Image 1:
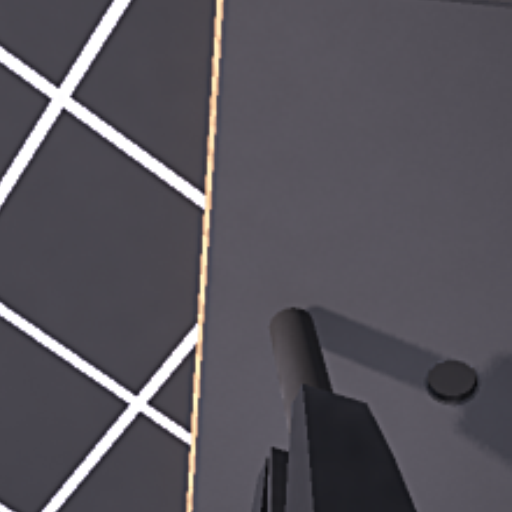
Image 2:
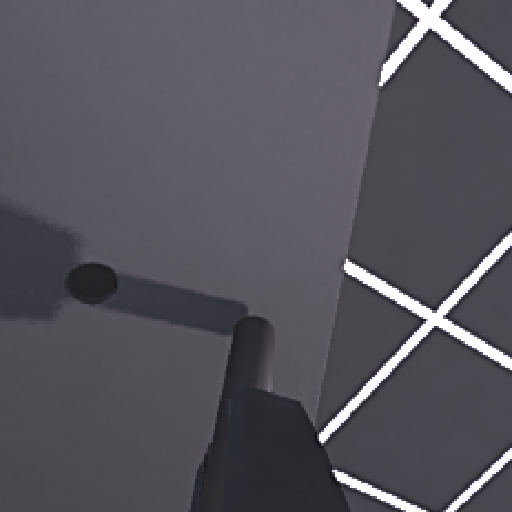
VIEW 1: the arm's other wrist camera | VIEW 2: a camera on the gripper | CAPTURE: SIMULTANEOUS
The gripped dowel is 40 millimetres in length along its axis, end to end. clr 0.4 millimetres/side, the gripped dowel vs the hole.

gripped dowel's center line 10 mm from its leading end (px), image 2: [248, 379]
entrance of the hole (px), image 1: [452, 382]

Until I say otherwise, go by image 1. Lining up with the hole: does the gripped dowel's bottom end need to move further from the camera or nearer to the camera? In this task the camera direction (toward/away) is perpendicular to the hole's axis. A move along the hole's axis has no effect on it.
further

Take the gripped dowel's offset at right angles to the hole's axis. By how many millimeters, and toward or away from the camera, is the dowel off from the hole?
9 mm toward the camera.
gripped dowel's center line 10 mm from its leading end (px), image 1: [303, 378]
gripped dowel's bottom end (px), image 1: [291, 326]
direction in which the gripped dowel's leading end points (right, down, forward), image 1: [-0.13, -0.41, 0.90]
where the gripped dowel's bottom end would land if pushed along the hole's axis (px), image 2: [251, 323]
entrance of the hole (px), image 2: [92, 285]
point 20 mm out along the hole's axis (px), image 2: [87, 394]
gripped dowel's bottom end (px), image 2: [254, 334]
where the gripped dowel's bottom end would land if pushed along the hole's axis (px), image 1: [293, 316]

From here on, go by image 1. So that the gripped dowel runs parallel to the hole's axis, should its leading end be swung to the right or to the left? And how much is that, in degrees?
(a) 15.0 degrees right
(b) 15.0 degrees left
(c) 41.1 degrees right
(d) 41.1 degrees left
a

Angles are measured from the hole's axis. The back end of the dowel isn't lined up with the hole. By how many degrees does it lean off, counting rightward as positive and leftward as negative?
+15.0°

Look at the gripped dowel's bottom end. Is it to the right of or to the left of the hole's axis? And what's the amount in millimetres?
left, 21 mm

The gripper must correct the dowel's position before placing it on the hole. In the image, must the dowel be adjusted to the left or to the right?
To the right

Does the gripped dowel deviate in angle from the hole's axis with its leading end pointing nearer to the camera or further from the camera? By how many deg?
nearer, 6.0 degrees

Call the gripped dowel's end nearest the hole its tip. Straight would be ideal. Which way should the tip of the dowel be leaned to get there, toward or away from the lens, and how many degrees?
Away from the lens, 6.0°
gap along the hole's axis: 2 mm
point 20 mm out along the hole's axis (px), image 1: [468, 497]

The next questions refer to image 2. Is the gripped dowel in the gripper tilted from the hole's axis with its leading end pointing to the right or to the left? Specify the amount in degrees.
right, 14.6 degrees

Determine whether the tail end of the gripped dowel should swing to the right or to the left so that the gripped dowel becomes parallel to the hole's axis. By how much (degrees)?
right, 14.6 degrees

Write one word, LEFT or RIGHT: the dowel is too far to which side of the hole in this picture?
RIGHT

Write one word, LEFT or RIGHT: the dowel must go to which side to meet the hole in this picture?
LEFT

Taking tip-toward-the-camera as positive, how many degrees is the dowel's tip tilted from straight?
-6.9 degrees
